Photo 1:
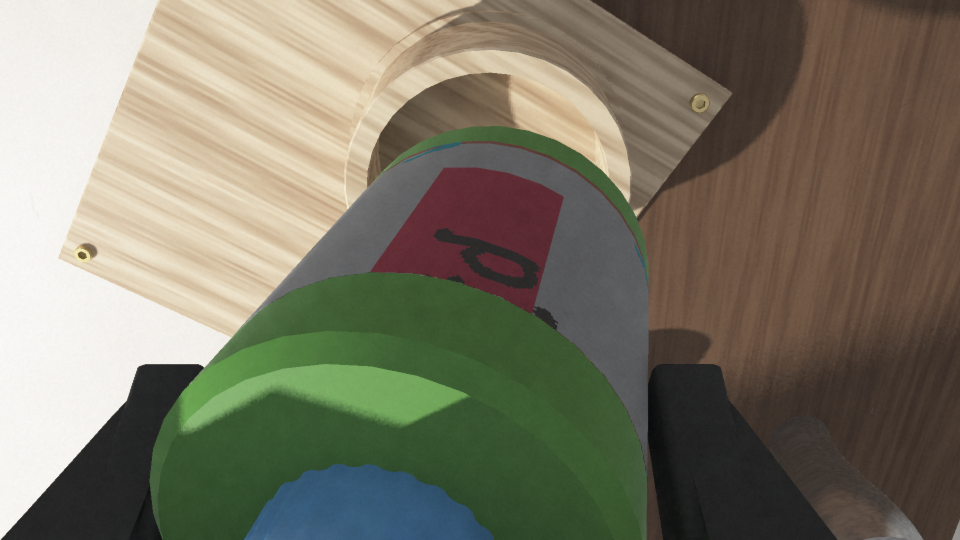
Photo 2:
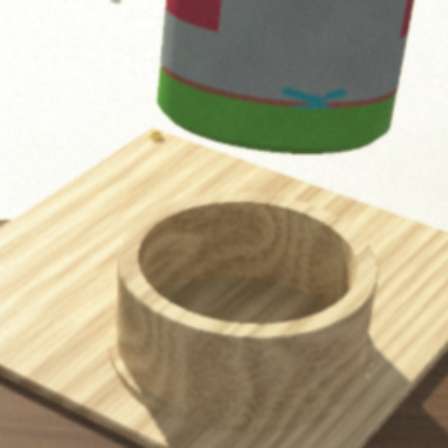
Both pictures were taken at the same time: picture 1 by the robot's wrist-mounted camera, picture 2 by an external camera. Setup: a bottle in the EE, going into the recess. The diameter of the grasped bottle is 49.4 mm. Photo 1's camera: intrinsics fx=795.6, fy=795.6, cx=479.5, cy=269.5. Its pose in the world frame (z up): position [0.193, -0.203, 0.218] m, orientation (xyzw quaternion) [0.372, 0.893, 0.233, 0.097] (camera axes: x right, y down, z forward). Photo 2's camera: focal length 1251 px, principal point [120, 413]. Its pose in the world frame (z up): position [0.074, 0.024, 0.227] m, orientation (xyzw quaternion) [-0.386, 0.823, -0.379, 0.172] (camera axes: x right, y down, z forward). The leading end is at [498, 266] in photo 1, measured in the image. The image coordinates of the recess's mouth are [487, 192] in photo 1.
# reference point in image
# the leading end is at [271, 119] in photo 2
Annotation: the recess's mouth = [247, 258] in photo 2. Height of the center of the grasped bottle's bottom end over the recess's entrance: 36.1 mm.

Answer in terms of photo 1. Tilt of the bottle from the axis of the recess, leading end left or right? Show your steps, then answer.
Leading end at [498, 266]
50 mm back along its center line: [422, 459]
If it were straight, that would be at [507, 481]
The difference has a component of 83.4 px left
At about 8.89 px/mm, that's 83.4 / 8.89 = 9.4 mm
Its rear end leans asin(9.4 / 50) = 11° that way, so its leading end points right
=> Right
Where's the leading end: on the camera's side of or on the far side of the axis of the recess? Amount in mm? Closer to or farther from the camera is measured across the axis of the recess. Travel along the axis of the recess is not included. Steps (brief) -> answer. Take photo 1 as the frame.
Photo 1: leading end at [498, 266], recess at [487, 192]
Photo 2: leading end at [271, 119], recess at [247, 258]
Let g be the gap along the axis, d the offset away from photo 1's camera, and s the offset to the right in photo 1
s ≈ 1.5 mm
In photo 1 it looks 12.3 mm out along the axis: 0.4 g + 0.92 d - 0.01 s = 12.3
In photo 2 it looks 29.4 mm out along the axis: 0.83 g - 0.04 d - 0.55 s = 29.4
Solving: g = 36.3 mm, d = -2.4 mm
=> Camera's side, 2.4 mm
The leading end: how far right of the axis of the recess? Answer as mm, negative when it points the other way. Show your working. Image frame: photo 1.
Leading end at [498, 266], recess at [487, 192]
Gap along the axis ≈ 36.1 mm
Pushed straight in, it lands at [494, 182]
Its miss has a component of 7.1 px right
Scale that way ≈ 4.81 px/mm
Offset = 7.1 / 4.81 = 1.5 mm
=> 1.5
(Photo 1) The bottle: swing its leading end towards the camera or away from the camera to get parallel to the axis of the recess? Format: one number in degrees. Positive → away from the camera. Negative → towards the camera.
-3
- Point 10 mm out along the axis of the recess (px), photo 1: [488, 213]
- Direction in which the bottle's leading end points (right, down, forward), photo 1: [0.19, -0.44, 0.88]
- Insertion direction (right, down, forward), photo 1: [0.00, -0.49, 0.87]
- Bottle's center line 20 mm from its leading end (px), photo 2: [285, 22]
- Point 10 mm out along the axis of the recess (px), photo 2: [250, 221]
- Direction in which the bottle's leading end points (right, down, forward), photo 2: [-0.07, 0.86, 0.50]
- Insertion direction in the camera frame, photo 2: [-0.01, 0.76, 0.65]
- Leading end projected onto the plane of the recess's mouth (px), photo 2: [257, 262]
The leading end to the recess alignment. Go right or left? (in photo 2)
Left
